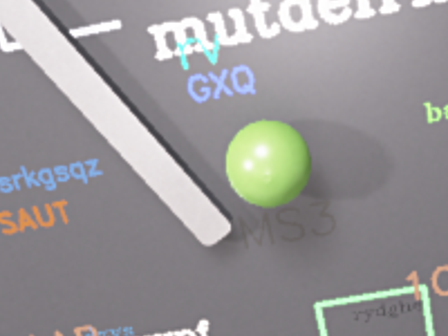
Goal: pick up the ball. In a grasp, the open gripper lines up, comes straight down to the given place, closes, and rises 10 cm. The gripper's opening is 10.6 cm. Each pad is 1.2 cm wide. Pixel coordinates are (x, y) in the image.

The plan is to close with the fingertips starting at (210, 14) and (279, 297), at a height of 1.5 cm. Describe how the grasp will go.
It's held firmly, and lifts cleanly.
